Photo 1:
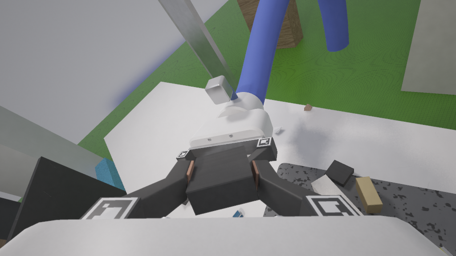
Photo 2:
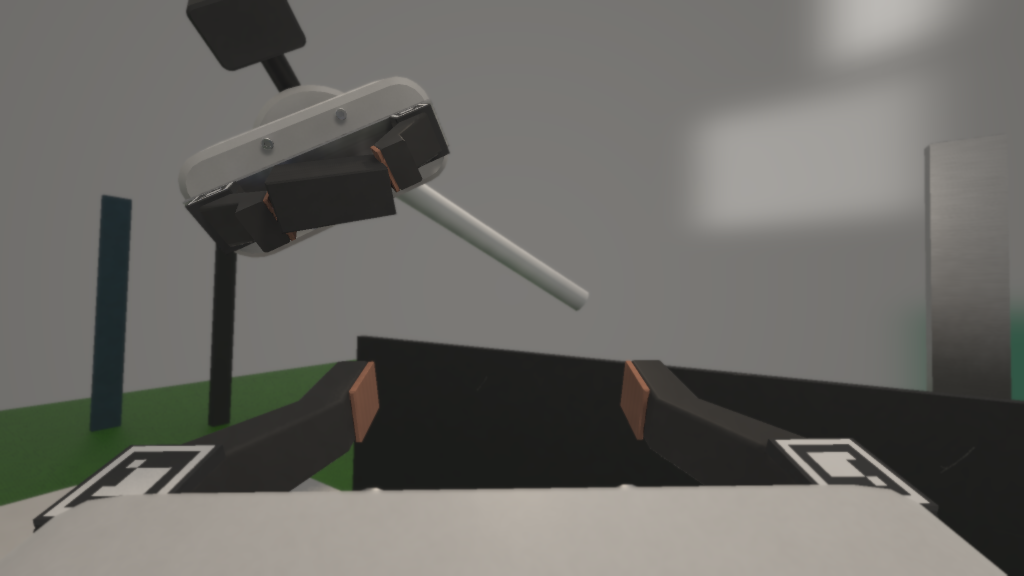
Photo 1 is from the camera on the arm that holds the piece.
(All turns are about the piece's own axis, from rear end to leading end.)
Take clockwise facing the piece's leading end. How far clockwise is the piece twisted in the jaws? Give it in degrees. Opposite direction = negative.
16
